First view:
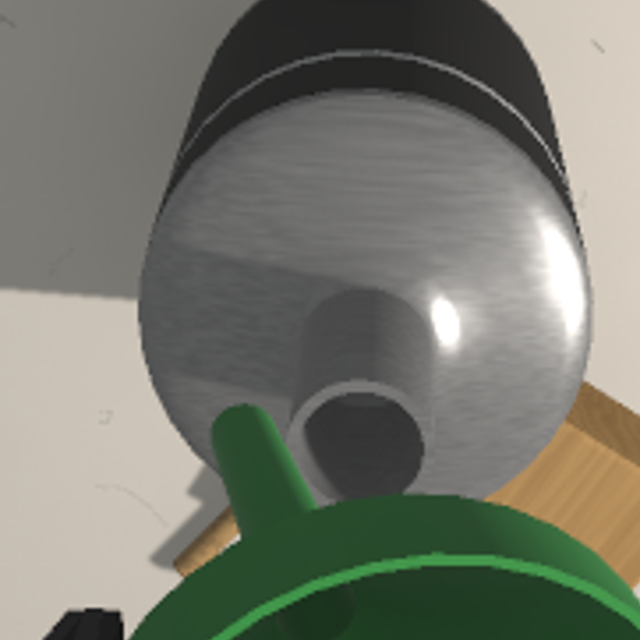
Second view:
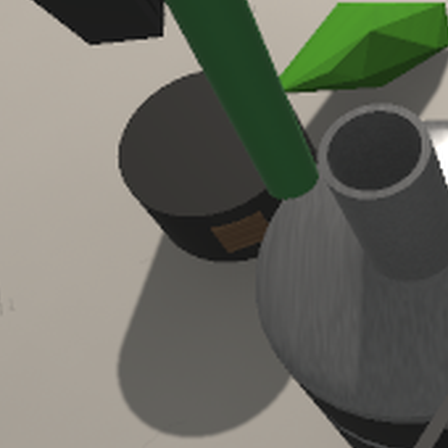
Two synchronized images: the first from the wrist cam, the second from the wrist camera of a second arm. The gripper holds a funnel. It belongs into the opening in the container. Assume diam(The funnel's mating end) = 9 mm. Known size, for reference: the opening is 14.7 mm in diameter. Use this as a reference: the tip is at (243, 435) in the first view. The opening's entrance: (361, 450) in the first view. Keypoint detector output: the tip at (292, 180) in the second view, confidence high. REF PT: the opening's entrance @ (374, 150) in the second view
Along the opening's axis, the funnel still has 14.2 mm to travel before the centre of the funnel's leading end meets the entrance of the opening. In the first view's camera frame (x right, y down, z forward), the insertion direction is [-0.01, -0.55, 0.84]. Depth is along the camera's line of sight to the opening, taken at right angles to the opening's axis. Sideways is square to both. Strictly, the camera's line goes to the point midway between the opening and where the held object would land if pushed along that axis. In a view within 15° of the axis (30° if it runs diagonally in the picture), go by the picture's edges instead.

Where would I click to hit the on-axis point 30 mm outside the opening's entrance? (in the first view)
(355, 574)
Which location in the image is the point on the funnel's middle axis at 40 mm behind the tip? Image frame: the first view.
(313, 602)
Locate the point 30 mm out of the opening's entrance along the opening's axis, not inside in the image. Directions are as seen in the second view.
(322, 34)
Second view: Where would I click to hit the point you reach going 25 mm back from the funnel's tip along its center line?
(228, 45)
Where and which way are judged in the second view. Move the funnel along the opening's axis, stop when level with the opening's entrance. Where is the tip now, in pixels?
(320, 227)
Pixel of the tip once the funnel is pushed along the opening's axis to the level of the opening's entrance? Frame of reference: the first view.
(251, 382)
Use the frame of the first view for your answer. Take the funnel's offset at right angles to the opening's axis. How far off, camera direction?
7 mm too close to the camera.
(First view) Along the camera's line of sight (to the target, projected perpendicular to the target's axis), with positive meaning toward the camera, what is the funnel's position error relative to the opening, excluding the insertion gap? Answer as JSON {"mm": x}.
{"mm": 7}
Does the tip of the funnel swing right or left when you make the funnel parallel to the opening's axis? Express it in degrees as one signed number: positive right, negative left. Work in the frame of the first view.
+13
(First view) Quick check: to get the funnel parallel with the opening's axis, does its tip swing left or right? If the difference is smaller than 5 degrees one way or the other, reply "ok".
right
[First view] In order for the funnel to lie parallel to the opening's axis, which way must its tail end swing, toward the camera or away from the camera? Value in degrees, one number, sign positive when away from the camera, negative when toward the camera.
+4
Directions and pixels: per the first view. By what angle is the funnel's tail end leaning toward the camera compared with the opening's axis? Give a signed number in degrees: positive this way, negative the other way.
+4
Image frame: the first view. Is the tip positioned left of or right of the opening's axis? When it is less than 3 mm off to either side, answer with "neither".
left
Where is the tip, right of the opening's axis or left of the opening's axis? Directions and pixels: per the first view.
left
